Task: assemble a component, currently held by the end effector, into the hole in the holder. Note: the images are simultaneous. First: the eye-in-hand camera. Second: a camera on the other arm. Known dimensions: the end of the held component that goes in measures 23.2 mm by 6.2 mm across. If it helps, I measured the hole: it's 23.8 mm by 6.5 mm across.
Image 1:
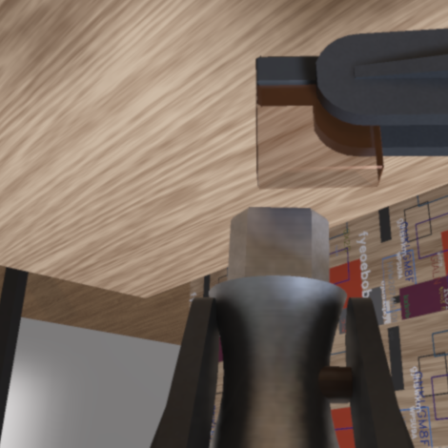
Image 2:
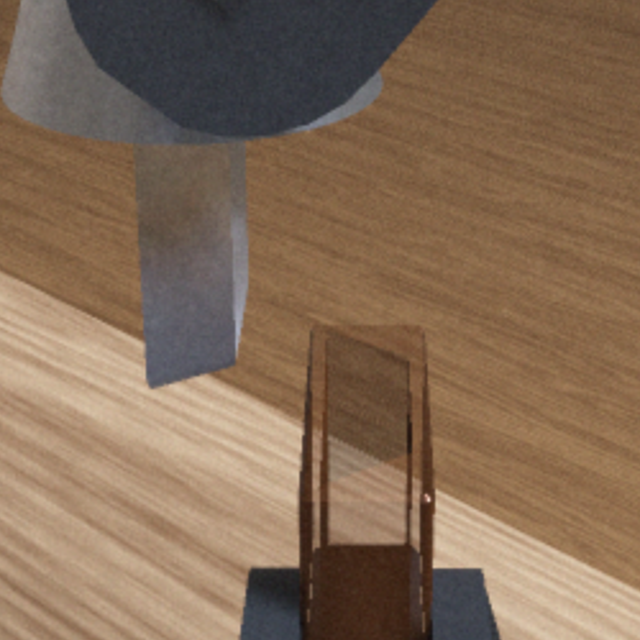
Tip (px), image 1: (279, 212)
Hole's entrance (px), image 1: (319, 179)
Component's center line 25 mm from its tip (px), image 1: (277, 318)
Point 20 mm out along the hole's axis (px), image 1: (323, 267)
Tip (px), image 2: (204, 328)
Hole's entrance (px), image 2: (367, 401)
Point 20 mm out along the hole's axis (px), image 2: (368, 151)
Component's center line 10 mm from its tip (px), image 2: (199, 209)
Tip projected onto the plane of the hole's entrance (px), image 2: (205, 348)
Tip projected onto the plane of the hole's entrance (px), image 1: (279, 205)
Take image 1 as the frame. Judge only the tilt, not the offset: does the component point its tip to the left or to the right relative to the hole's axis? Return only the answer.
Right
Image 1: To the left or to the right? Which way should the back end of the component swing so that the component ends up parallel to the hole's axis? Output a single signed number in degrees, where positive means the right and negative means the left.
2
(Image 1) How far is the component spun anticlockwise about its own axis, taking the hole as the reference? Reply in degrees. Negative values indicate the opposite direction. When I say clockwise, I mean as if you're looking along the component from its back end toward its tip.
0
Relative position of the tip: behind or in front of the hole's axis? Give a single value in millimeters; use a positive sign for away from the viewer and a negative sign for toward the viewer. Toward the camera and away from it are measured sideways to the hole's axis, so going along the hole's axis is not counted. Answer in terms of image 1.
12.6
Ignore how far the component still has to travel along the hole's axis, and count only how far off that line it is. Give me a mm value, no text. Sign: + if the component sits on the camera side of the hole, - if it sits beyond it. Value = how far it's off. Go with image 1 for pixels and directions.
-12.6
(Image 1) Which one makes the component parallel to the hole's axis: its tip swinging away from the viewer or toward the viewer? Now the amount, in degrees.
0 degrees
